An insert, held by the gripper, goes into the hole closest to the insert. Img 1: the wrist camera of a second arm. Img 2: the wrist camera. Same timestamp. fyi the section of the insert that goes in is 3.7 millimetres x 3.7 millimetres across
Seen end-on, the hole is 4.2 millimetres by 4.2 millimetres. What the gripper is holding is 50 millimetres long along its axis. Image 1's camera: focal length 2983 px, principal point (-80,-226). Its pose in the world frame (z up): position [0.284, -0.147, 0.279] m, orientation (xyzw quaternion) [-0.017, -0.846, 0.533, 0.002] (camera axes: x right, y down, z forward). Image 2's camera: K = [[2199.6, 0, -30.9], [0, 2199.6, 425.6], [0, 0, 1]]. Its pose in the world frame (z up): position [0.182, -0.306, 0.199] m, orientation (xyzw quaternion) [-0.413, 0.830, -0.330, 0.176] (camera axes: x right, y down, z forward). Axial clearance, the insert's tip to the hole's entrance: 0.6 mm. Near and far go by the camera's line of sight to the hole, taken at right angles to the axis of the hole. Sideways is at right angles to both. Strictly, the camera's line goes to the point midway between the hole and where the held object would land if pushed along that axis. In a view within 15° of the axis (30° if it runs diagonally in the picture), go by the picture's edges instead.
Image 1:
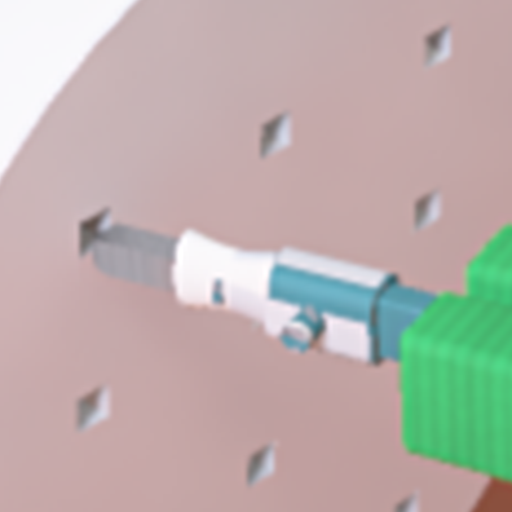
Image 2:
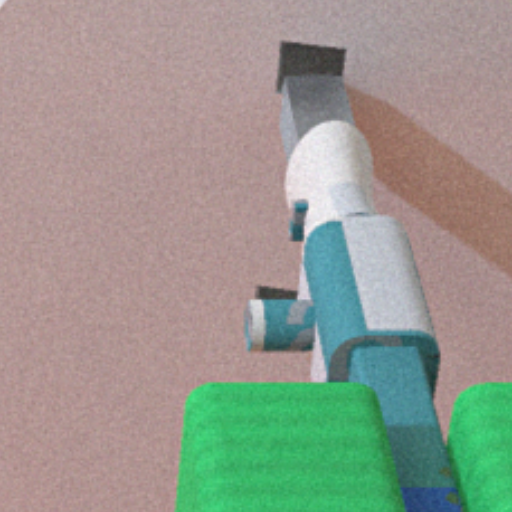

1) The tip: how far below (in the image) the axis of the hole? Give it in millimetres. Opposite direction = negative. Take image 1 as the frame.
+0.9
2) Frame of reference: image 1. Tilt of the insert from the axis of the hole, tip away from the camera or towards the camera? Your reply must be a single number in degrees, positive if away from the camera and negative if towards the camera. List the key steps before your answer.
If it were straight, the insert would be seen about 54° from end-on
It's seen about 61° from end-on
Its back end leans 61 - 54 = 7° away from the camera, so its tip points towards the camera
So: -7
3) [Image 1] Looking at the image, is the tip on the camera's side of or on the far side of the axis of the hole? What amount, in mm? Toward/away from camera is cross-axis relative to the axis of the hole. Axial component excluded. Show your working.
Image 1: tip at (99,245), hole at (95,232)
Image 2: tip at (308,92), hole at (310,71)
Let g be the gap along the axis, d the offset away from image 1's camera, and s the offset downward in image 1
s ≈ 0.9 mm
In image 1 it looks 1.0 mm out along the axis: 0.81 g + 0.58 d = 1.0
In image 2 it looks 0.2 mm across the axis (right is positive): 0.77 d - 0.63 s = 0.2
Solving: g = 0.5 mm, d = 1.0 mm
So: 1.0 mm to the far side
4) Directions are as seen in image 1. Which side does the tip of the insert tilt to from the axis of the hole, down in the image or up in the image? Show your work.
Tip at (99,245)
30 mm back along its center line: (375,317)
If it were straight, that would be at (330,383)
The difference has a component of 80.8 px up in the image
At about 10.9 px/mm, that's 80.8 / 10.9 = 7.4 mm
Its back end leans asin(7.4 / 30) = 14° that way, so its tip points down in the image
So: Down
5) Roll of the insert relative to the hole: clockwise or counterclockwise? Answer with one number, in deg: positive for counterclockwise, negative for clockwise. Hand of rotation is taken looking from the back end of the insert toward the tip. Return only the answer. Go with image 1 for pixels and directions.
0
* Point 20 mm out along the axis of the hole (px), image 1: (245,322)
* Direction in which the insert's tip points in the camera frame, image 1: [-0.82, -0.13, 0.56]
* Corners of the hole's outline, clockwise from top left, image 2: (280,40), (346,48), (339,101), (275,93)
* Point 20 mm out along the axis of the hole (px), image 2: (266,273)
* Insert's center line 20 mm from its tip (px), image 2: (351,272)
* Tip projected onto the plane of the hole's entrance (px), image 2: (309,86)
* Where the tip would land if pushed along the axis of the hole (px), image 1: (95,243)
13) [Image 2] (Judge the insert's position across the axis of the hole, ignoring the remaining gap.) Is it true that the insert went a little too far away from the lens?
Yes
